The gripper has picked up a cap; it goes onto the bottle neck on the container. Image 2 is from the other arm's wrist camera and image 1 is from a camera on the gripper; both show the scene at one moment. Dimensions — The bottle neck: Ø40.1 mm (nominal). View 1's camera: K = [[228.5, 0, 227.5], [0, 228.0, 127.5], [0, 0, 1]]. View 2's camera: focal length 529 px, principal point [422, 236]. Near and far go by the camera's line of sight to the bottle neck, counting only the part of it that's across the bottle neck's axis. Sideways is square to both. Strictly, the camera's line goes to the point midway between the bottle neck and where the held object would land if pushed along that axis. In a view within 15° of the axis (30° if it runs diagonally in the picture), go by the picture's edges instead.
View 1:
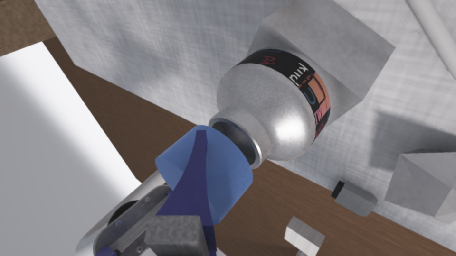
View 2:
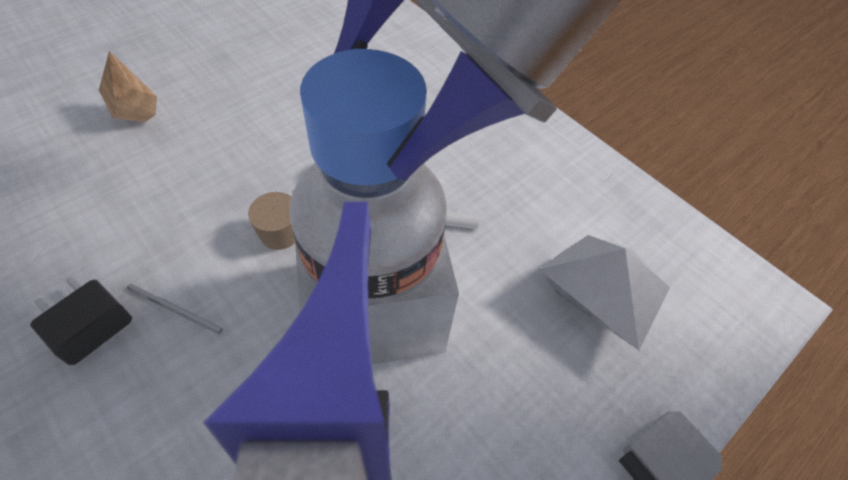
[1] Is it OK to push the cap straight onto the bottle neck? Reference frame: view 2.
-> Yes. It's lined up and straight, so push it straight on.
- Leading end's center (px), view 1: [220, 157]
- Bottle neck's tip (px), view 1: [232, 144]
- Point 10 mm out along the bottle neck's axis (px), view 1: [221, 155]
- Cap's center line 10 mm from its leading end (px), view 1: [208, 168]
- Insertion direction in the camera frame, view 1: [0.63, -0.58, 0.52]
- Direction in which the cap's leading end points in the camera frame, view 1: [0.63, -0.58, 0.51]
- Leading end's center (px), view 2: [366, 142]
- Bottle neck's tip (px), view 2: [367, 161]
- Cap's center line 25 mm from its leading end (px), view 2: [364, 92]
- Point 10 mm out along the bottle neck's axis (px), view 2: [366, 144]
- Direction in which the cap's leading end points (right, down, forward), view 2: [-0.05, 0.56, 0.82]
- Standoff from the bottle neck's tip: 11.3 mm
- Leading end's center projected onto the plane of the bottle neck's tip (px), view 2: [367, 161]
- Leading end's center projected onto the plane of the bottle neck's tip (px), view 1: [232, 144]
